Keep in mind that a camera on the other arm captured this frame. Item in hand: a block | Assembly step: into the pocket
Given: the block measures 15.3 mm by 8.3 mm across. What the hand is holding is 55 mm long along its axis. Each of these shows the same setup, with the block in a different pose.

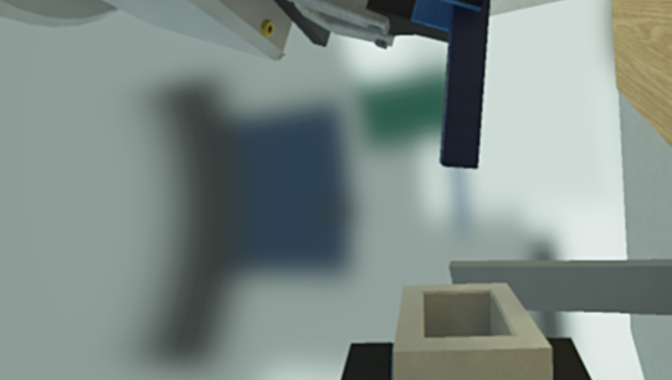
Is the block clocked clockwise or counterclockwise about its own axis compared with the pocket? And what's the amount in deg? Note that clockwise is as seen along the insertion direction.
0°

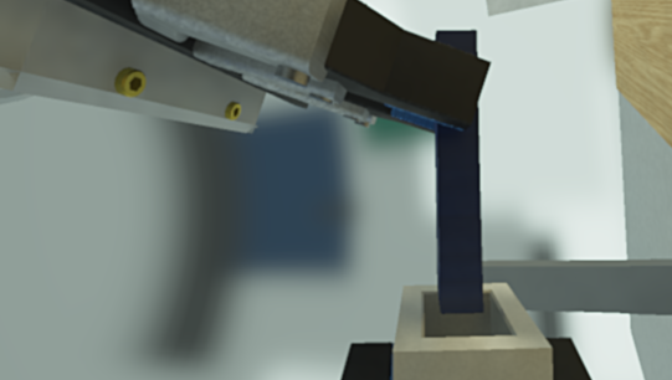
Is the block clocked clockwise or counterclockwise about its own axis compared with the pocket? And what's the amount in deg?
0°
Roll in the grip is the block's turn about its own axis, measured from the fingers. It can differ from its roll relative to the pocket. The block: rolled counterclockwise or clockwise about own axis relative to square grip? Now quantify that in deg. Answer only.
0°

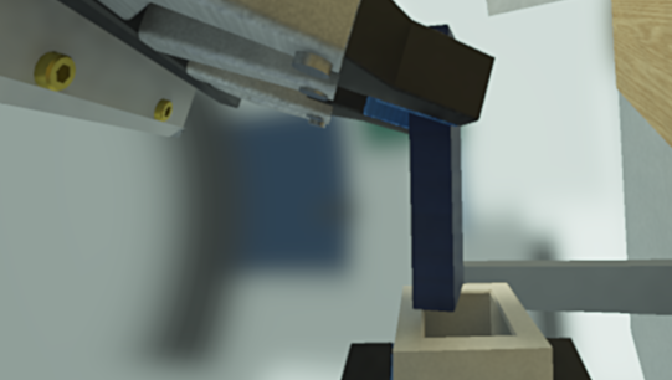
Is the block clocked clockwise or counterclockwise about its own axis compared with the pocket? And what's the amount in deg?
13° clockwise
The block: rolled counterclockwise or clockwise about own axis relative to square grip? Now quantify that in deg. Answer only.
28° clockwise

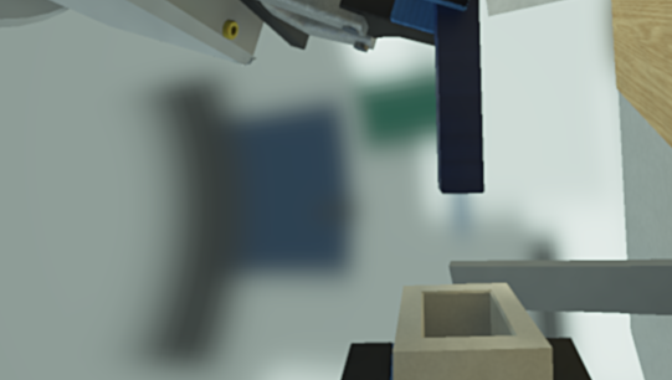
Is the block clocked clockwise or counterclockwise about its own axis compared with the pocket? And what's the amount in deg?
0°

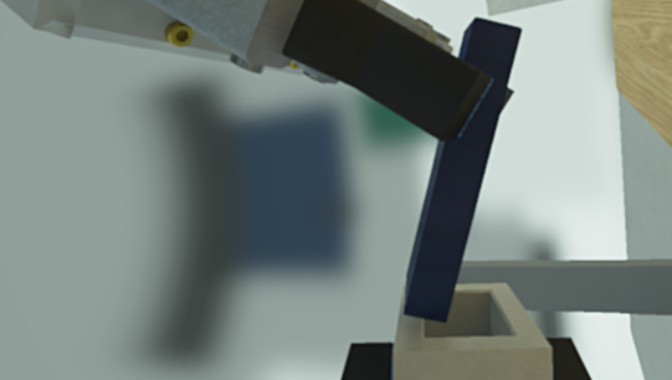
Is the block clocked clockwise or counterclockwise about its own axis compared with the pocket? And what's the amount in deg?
1° counterclockwise
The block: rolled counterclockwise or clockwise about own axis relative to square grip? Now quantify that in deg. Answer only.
22° counterclockwise
